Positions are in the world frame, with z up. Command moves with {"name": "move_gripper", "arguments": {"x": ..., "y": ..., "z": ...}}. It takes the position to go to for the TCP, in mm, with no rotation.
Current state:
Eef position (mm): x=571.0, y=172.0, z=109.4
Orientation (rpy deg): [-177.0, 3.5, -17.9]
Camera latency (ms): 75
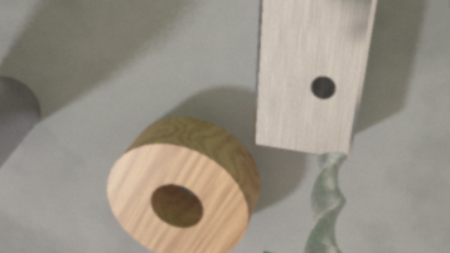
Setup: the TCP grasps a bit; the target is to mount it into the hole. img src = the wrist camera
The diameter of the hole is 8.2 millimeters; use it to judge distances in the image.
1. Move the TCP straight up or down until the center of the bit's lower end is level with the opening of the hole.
{"name": "move_gripper", "arguments": {"x": 571.0, "y": 172.0, "z": 65.3}}
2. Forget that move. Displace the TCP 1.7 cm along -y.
{"name": "move_gripper", "arguments": {"x": 571.0, "y": 155.0, "z": 109.4}}
